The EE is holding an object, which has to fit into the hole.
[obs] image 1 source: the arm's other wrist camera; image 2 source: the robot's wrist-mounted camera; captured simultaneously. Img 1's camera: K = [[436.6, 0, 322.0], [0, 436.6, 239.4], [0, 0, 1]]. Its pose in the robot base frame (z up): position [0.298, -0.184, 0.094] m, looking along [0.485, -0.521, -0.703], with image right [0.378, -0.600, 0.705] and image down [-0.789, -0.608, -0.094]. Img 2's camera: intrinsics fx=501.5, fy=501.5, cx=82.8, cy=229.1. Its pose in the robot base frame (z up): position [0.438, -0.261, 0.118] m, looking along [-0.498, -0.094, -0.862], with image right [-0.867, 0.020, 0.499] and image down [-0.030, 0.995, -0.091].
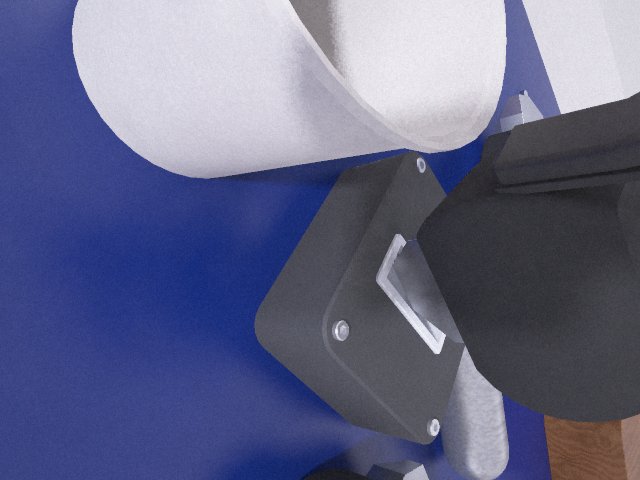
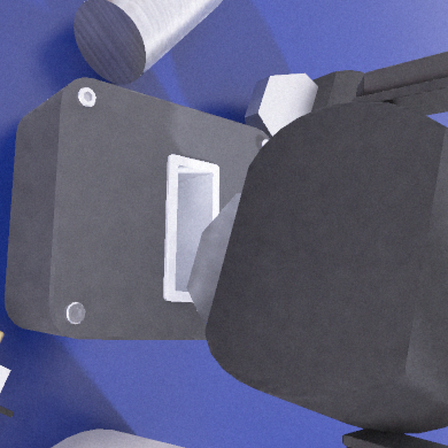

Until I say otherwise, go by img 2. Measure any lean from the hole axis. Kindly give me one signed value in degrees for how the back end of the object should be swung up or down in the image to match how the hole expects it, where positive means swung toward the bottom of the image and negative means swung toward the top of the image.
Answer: -3°
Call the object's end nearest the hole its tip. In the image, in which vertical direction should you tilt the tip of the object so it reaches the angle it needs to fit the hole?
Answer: Down
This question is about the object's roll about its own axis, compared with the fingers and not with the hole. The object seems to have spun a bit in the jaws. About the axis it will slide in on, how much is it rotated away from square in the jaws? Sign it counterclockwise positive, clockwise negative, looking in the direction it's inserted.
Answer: -16°
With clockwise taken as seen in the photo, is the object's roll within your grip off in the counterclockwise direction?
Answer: No
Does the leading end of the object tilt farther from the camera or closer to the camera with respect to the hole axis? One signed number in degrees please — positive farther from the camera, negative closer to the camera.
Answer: -1
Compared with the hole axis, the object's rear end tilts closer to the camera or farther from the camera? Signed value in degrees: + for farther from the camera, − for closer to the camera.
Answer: 1
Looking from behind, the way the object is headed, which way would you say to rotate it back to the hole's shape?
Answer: Counterclockwise.
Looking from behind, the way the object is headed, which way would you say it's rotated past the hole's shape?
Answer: Clockwise.
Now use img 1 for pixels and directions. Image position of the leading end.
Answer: (407, 282)
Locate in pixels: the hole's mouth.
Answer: (420, 295)
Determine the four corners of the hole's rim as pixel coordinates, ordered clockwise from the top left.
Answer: (401, 244), (449, 311), (438, 343), (386, 277)
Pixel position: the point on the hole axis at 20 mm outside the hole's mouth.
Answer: (491, 295)
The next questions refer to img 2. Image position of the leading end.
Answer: (202, 263)
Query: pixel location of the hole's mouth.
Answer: (194, 229)
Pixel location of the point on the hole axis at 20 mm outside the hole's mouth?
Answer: (261, 220)
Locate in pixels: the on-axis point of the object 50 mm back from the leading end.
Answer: (436, 270)
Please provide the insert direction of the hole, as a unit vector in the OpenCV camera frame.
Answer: [-0.50, 0.09, 0.86]
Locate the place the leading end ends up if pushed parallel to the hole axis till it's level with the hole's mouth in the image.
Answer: (199, 263)
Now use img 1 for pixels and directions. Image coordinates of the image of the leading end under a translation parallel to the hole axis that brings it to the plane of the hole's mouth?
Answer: (404, 282)
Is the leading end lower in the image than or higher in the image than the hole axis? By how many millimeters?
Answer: Higher, 3.8 mm
